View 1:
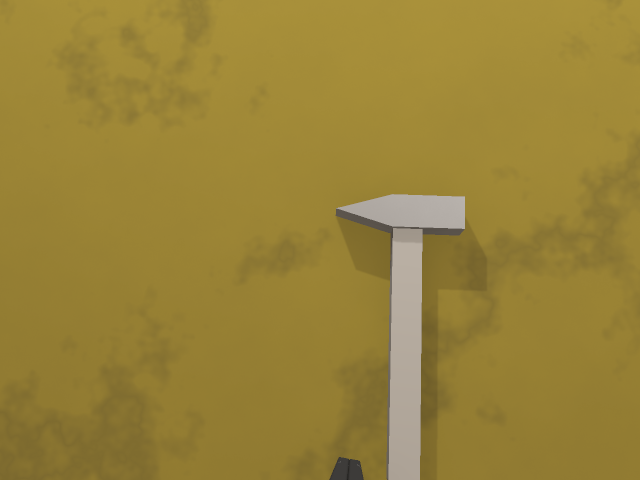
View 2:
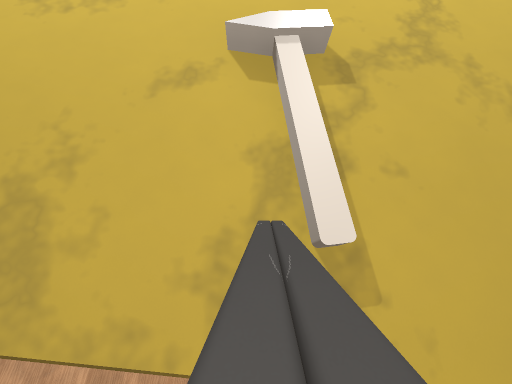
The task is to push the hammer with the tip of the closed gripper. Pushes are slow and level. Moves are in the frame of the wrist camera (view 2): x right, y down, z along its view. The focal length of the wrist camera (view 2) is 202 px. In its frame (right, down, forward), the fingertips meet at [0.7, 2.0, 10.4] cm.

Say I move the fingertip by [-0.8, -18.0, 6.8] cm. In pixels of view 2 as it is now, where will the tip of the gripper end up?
[254, 4]

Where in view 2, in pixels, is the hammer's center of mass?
[288, 42]

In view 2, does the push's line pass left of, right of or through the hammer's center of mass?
Left of it

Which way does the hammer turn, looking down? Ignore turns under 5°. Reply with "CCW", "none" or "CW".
CW

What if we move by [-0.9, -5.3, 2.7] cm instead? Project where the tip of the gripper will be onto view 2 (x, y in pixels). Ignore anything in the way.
[253, 140]
